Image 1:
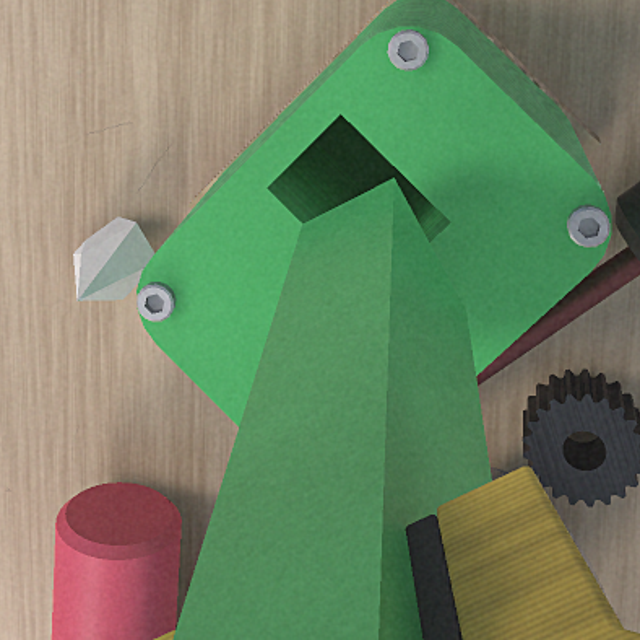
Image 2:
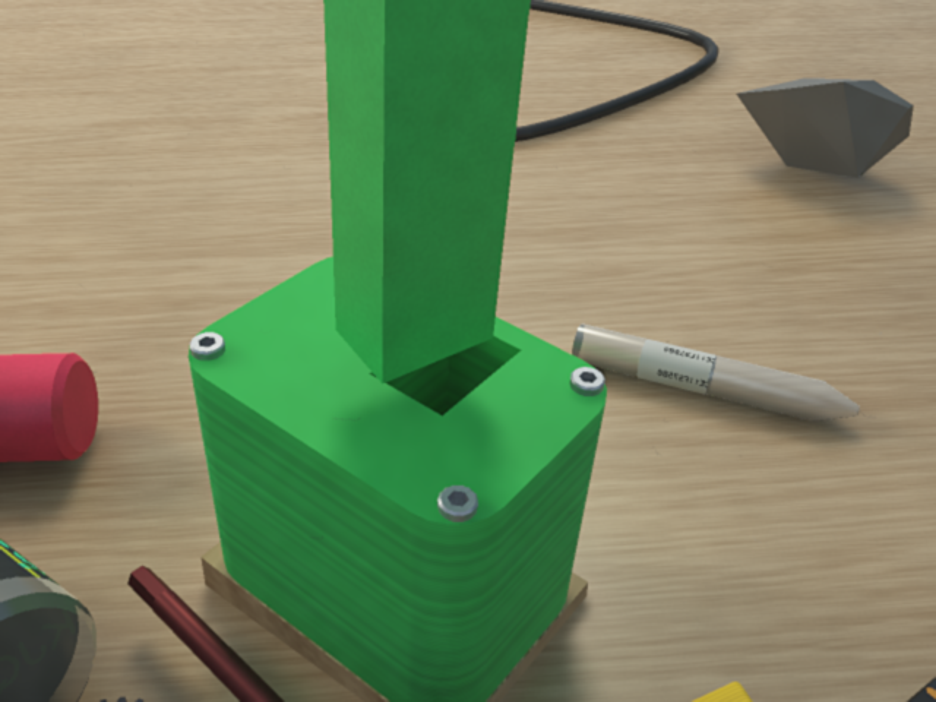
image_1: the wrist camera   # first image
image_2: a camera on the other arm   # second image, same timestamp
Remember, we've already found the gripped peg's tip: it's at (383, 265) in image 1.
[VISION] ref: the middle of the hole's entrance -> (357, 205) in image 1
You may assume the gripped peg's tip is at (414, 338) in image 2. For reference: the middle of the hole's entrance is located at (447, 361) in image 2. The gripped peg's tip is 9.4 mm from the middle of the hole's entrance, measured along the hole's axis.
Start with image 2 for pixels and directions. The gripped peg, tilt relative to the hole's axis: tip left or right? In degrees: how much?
left, 1°
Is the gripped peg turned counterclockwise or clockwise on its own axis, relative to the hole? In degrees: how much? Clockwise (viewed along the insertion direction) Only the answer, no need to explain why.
clockwise, 17°
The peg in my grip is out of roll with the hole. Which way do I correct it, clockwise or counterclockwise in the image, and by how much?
Counterclockwise, by 17°.
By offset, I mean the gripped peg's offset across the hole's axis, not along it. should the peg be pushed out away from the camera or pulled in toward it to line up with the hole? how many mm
pushed out away from the camera, 5.3 mm
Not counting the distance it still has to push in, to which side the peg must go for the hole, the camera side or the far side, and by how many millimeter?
To the far side, 5.3 mm.
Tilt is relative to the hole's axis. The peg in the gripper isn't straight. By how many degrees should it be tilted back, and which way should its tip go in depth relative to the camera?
3°, tip toward the camera
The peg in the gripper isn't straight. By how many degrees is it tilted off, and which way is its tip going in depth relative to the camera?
3°, tip away from the camera
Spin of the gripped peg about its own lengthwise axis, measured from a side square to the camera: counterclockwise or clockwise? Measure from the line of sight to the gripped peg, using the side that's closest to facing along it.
counterclockwise
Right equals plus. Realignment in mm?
5.9 mm
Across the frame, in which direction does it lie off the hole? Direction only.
left
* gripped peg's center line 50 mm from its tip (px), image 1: (376, 408)
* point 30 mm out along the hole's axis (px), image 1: (338, 264)
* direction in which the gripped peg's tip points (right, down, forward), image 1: [0.12, -0.10, 0.99]
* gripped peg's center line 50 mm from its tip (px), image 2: (424, 61)
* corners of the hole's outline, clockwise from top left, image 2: (368, 373), (451, 313), (521, 350), (442, 416)
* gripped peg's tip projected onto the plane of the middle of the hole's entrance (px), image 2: (413, 379)
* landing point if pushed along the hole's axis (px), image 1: (387, 246)
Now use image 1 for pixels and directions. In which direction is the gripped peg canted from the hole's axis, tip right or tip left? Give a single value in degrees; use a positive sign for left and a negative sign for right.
2
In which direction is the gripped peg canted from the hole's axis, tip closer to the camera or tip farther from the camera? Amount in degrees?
farther, 1°
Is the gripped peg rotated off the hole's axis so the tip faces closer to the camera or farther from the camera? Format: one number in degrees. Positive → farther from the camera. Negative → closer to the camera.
1
